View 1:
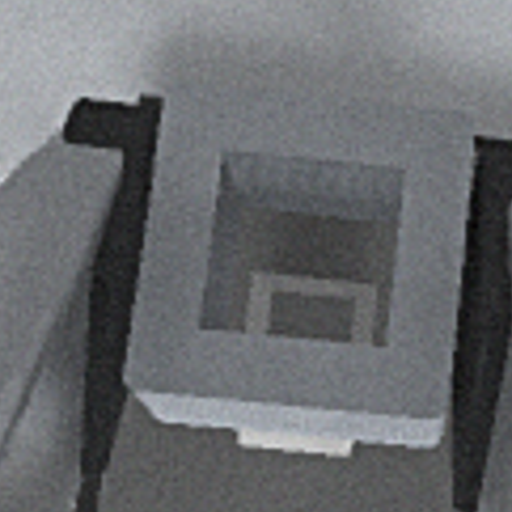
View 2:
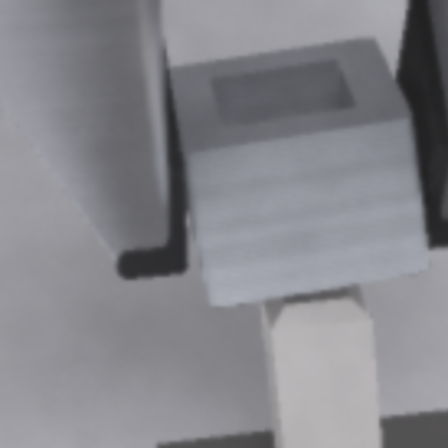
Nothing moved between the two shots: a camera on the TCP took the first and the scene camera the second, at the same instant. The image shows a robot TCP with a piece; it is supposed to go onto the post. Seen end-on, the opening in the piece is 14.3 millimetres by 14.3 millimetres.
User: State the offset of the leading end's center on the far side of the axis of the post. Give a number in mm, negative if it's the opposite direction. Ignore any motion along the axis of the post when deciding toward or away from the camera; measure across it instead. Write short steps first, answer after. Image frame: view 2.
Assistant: View 2: leading end at (306, 244), post at (313, 288)
View 1: leading end at (313, 294), post at (309, 335)
Let g be the gap along the axis, d the offset away from view 2's camera, and s the offset to the right in view 2
s ≈ -0.4 mm
In view 2 it looks 4.9 mm out along the axis: 0.92 g + 0.4 d = 4.9
In view 1 it looks 3.6 mm out along the axis: 0.22 g + 0.97 d - 0.08 s = 3.6
Solving: g = 4.1 mm, d = 2.7 mm
So: +2.7

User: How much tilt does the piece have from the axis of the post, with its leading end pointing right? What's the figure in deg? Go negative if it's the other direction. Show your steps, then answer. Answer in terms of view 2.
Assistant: Leading end at (306, 244)
10 mm back along its center line: (292, 160)
If it were straight, that would be at (298, 157)
The difference has a component of 6.1 px left
At about 9.05 px/mm, that's 6.1 / 9.05 = 0.7 mm
Its tail end leans asin(0.7 / 10) = 4° that way, so its leading end points right
So: +4

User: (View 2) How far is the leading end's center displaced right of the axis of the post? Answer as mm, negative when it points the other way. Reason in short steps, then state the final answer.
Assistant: Leading end at (306, 244), post at (313, 288)
Gap along the axis ≈ 4.2 mm
Pushed straight on, it lands at (309, 278)
Its miss has a component of 3.1 px left
Scale that way ≈ 8.76 px/mm
Offset = 3.1 / 8.76 = 0.4 mm
So: -0.4

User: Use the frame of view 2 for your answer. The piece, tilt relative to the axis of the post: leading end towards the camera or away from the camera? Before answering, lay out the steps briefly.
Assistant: If it were straight, the piece would be seen about 68° from end-on
It's seen about 65° from end-on
Its tail end leans 68 - 65 = 3° towards the camera, so its leading end points away from the camera
So: Away

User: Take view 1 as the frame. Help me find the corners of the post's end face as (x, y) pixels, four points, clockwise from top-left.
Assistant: (272, 289), (355, 299), (346, 380), (262, 371)

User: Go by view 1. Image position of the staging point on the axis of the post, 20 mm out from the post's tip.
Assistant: (317, 280)

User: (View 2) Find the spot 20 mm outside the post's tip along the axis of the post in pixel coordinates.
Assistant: (298, 113)

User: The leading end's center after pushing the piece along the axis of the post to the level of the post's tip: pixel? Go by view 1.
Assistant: (311, 305)

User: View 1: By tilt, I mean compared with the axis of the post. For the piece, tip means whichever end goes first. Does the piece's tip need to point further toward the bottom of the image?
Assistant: Yes
